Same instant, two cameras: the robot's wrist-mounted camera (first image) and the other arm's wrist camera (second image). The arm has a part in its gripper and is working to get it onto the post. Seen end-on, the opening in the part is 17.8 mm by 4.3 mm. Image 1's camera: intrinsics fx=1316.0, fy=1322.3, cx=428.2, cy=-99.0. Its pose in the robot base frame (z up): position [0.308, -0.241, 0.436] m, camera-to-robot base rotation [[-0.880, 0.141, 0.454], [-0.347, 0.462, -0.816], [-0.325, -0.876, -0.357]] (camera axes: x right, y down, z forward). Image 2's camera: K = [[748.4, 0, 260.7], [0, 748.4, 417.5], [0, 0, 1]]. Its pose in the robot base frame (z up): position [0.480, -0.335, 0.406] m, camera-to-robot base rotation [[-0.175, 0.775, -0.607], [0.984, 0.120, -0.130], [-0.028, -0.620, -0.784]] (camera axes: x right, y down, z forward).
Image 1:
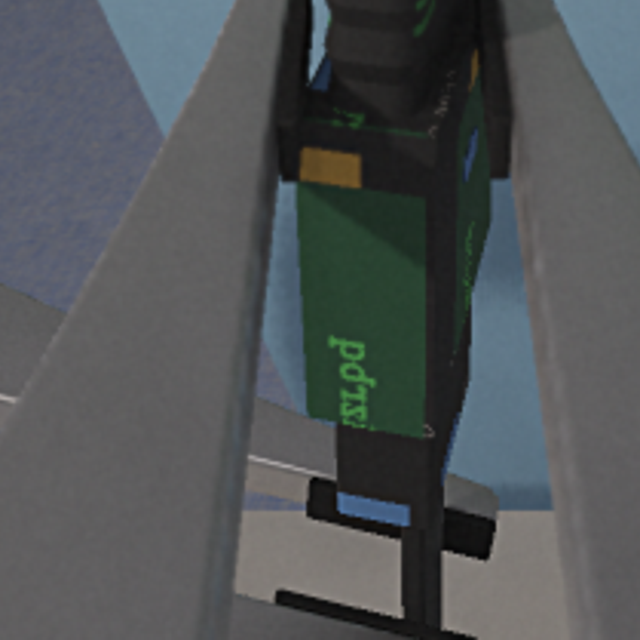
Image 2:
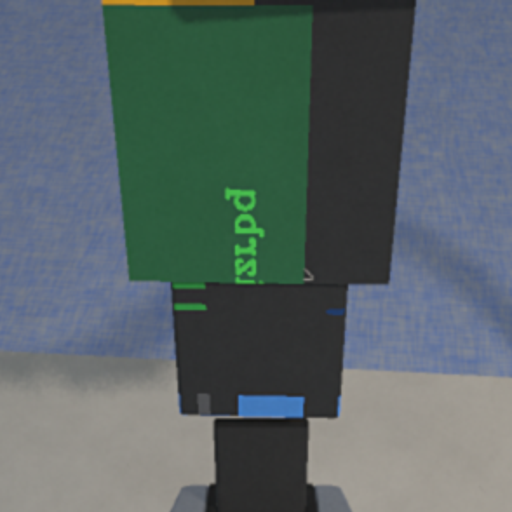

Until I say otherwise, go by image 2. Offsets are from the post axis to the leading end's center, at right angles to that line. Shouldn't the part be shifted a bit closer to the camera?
No
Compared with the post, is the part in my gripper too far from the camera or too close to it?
It's too close to the camera.
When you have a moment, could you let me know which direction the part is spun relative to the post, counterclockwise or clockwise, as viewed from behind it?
Clockwise
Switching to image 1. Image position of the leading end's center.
[407, 440]
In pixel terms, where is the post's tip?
[423, 475]
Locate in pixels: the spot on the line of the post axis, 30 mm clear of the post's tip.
[424, 312]
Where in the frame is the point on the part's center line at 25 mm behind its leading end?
[407, 302]
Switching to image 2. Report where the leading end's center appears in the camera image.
[260, 398]
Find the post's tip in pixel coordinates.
[261, 422]
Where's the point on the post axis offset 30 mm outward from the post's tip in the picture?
[261, 257]
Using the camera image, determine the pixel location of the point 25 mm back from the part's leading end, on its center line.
[260, 254]
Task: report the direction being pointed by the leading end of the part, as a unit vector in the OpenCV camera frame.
[0.00, 0.85, 0.53]
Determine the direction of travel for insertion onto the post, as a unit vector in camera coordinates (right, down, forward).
[0.00, 0.85, 0.53]
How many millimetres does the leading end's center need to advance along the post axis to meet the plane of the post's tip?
6.2 mm
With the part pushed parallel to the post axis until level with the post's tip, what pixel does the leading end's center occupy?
[260, 429]
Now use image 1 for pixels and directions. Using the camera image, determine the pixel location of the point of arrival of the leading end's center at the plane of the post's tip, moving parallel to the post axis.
[407, 472]
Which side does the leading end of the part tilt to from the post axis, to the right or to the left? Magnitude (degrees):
0.0 degrees
